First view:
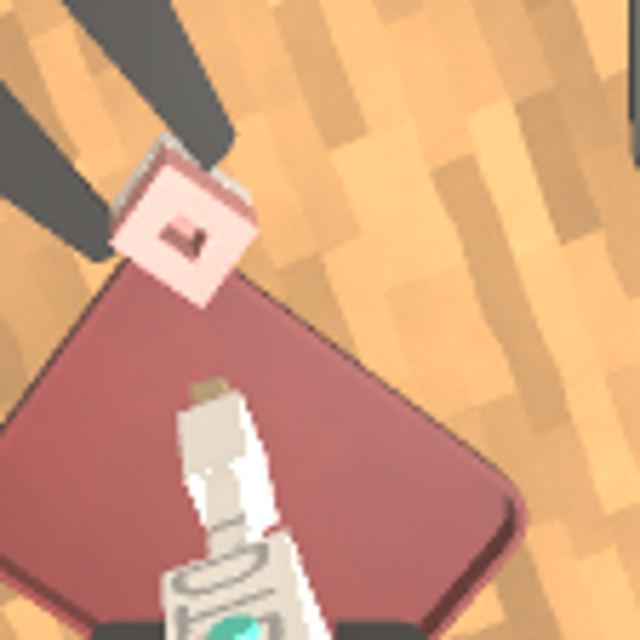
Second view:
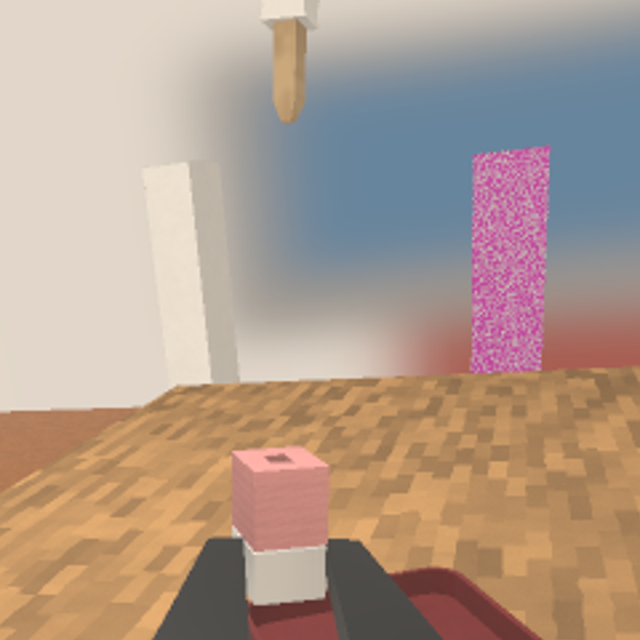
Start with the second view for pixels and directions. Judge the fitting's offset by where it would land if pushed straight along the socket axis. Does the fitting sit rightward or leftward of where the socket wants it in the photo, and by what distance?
Rightward, 1 mm

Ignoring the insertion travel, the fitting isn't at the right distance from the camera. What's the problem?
It's too far from the camera.
